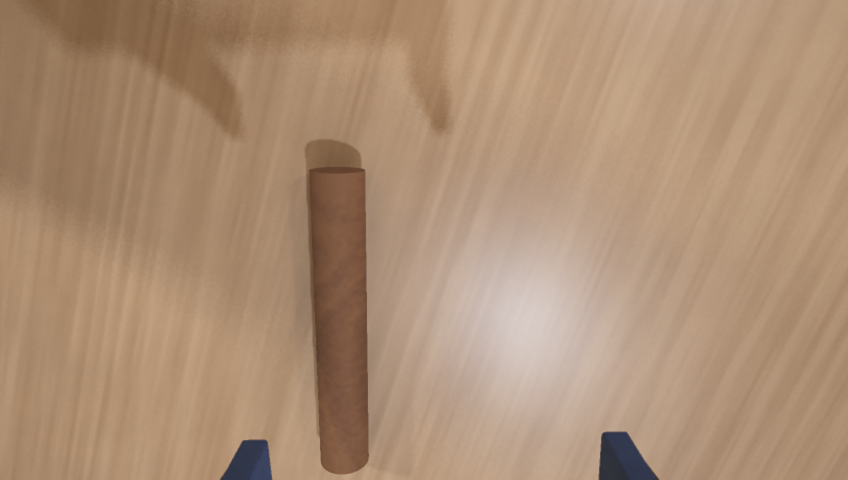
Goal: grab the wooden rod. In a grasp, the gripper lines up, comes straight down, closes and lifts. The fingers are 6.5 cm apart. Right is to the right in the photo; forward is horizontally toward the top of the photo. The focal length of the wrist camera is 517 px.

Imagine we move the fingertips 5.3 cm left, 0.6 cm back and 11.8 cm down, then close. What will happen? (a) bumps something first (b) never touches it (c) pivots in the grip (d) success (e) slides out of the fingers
d

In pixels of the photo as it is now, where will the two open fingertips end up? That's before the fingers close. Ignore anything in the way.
[229, 292] and [382, 289]

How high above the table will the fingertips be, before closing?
0.8 cm

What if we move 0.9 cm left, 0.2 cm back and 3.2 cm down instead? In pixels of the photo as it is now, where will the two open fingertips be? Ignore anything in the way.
[271, 397] and [521, 391]
